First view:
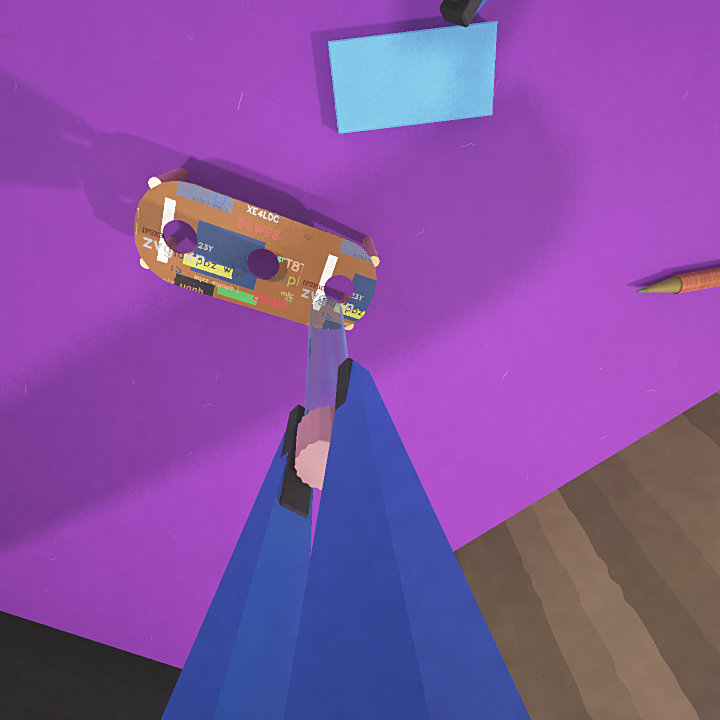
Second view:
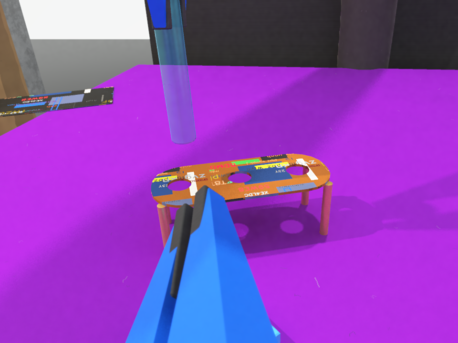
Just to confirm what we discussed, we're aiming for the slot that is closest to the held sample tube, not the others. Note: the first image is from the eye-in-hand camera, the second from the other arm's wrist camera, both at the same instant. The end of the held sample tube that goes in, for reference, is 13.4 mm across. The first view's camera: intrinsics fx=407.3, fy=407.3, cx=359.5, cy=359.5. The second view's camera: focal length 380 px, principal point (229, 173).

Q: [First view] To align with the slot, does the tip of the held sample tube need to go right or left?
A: right
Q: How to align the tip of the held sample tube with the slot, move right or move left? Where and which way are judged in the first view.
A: right
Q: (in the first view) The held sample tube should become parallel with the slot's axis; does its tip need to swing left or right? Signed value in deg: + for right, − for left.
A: +1
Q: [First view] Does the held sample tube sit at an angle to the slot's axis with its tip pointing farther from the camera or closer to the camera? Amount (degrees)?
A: 1° closer
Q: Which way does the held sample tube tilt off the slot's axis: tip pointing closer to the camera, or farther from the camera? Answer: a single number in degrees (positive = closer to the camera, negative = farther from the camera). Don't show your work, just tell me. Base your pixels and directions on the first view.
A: +1
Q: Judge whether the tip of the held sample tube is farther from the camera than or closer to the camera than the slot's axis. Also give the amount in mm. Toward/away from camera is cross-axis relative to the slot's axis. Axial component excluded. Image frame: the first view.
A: 0.5 mm closer
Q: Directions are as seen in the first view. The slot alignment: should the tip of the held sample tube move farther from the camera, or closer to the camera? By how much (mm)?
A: 0.5 mm farther
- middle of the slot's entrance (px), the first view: (339, 289)
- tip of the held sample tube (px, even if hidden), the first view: (326, 312)
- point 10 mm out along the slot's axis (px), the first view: (339, 297)
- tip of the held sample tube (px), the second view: (184, 139)
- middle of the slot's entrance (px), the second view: (179, 184)
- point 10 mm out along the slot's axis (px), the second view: (177, 169)
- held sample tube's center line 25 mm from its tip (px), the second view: (177, 95)
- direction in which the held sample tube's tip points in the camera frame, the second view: [0.07, 0.87, 0.48]
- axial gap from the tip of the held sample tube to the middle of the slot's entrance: 26.6 mm
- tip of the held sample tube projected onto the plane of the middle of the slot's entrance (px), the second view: (188, 181)
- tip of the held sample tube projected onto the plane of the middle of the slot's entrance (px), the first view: (326, 288)
